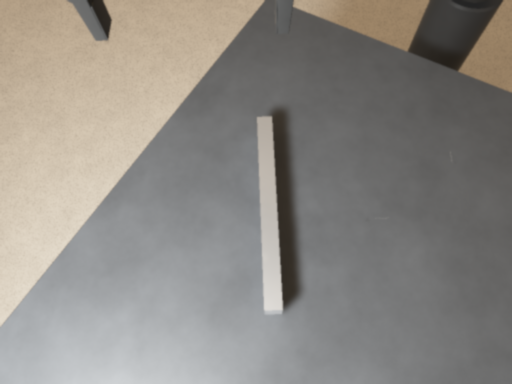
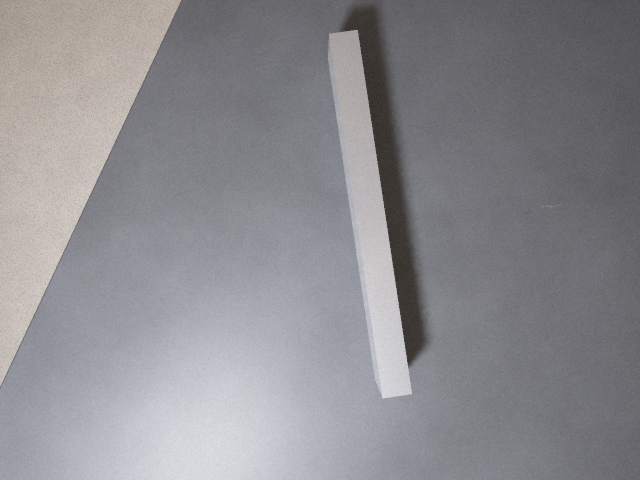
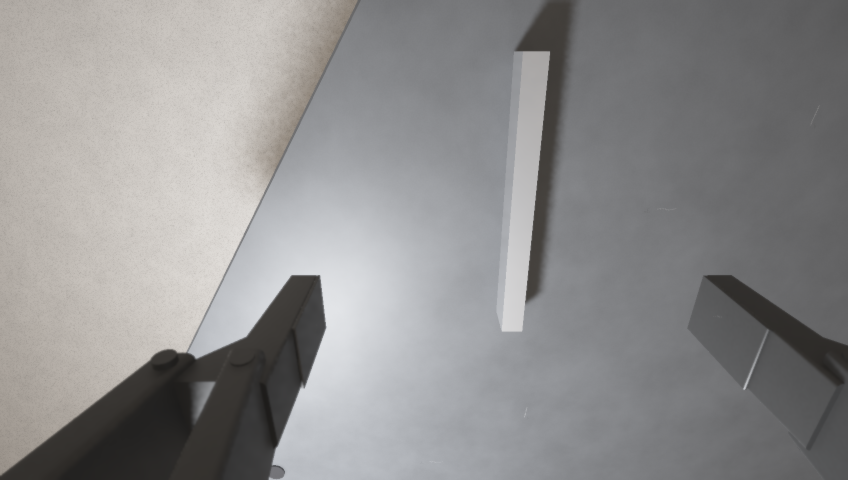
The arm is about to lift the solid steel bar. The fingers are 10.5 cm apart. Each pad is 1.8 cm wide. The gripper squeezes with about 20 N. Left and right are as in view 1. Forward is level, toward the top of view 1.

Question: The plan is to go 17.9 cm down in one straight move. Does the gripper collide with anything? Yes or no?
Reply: No
